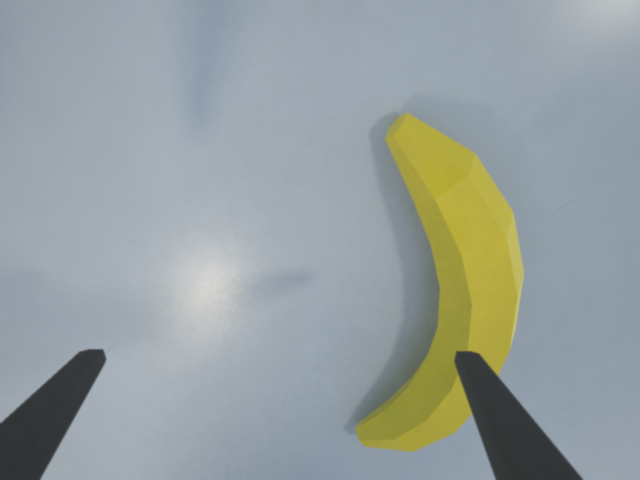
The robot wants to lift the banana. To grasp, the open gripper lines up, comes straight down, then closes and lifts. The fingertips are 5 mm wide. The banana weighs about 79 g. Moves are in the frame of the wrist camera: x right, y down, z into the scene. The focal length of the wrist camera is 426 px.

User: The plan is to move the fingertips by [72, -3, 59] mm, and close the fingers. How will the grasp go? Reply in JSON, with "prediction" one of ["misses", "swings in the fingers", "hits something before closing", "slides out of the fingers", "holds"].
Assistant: {"prediction": "holds"}
